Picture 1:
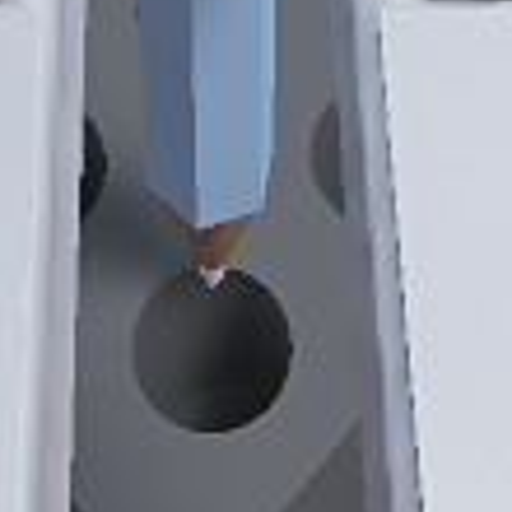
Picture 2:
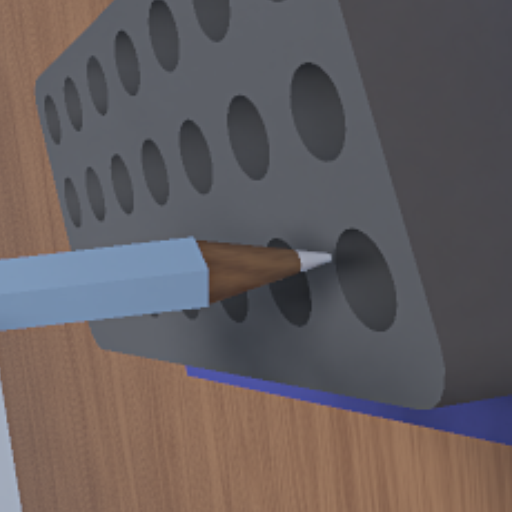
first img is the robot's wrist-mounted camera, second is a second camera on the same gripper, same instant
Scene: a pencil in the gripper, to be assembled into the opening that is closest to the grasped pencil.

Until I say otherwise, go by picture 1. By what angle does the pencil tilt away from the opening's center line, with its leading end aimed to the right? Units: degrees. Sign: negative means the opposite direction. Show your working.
Leading end at (212, 279)
30 mm back along its center line: (208, 74)
If it were straight, that would be at (187, 89)
The difference has a component of 23.5 px to the right
At about 13.44 px/mm, that's 23.5 / 13.44 = 1.7 mm
Its back end leans asin(1.7 / 30) = 3° that way, so its leading end points to the left
Final answer: -3
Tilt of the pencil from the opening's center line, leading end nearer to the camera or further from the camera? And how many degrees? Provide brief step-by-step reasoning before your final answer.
If it were straight, the pencil would be seen about 25° from end-on
It's seen about 27° from end-on
Its back end leans 27 - 25 = 2° further from the camera, so its leading end points nearer to the camera
Final answer: 2° nearer
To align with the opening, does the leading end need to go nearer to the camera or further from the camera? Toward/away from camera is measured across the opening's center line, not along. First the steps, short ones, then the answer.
Picture 1: leading end at (212, 279), opening at (212, 347)
Picture 2: leading end at (329, 257), opening at (364, 279)
Let g be the gap along the axis, d the offset away from picture 1's camera, and s the offset to the right in picture 1
s ≈ 0.8 mm
In picture 1 it looks 4.8 mm out along the axis: 0.4 g + 0.92 d = 4.8
In picture 2 it looks 3.0 mm out along the axis: 0.9 g + 0.32 d - 0.3 s = 3.0
Solving: g = 2.1 mm, d = 4.3 mm
Final answer: Nearer
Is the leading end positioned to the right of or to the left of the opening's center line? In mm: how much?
0.8 mm right
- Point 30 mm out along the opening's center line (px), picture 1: (186, 162)
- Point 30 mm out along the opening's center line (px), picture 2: (126, 323)
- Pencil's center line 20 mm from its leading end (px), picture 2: (172, 275)
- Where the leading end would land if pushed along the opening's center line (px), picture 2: (345, 254)
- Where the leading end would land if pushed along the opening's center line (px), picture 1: (214, 290)
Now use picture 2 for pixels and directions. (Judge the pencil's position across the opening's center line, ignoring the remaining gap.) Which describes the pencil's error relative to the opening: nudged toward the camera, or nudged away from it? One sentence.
It's nudged away from the camera.
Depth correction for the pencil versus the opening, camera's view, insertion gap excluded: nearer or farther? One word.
nearer
